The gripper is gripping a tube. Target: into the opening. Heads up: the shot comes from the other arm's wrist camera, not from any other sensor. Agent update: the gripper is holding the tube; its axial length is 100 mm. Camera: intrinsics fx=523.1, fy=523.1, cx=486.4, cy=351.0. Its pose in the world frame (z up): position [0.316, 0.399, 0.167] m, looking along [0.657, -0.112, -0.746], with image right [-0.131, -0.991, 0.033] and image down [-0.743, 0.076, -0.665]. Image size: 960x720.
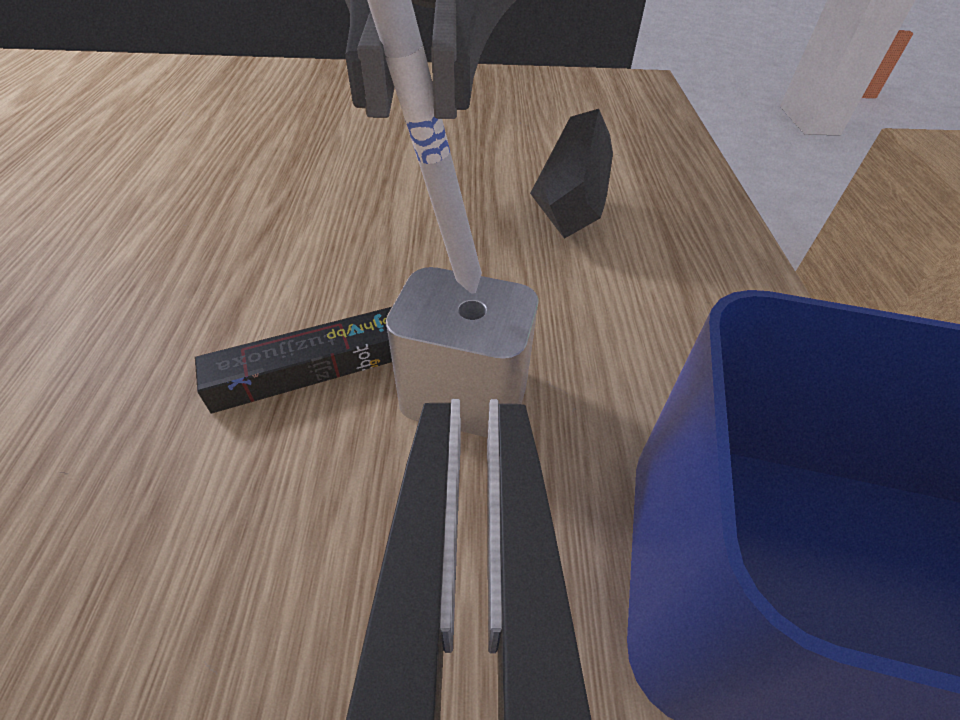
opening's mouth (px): (472, 309)
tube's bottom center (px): (473, 291)
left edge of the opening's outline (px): (458, 309)
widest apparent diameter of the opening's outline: 27 px
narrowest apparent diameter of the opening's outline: 19 px
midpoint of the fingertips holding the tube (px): (409, 85)
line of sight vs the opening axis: 46°
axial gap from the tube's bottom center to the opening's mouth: 8.0 mm
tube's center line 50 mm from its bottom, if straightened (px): (475, 141)
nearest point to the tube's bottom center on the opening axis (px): (472, 291)
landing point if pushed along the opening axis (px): (472, 309)
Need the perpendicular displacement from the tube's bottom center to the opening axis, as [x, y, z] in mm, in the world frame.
[-0.1, 0.2, 0.0]
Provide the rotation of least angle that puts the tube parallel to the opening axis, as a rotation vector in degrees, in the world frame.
[13, 3, 0]
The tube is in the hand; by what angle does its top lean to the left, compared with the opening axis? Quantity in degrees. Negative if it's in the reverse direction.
12
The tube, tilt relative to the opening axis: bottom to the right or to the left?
right
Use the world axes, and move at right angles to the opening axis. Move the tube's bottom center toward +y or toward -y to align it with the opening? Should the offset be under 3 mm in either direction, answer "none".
none
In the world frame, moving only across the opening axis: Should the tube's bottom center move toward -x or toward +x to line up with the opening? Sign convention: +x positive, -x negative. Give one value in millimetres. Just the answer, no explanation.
-0.1
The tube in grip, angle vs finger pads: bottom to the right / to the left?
right
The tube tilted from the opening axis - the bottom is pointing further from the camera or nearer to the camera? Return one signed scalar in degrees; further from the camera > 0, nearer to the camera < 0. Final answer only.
4
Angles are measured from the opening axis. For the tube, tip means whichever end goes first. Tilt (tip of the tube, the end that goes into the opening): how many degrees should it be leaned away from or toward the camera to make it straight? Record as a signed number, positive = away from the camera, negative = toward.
-4°
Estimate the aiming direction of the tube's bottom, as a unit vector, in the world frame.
[0.05, -0.22, -0.97]
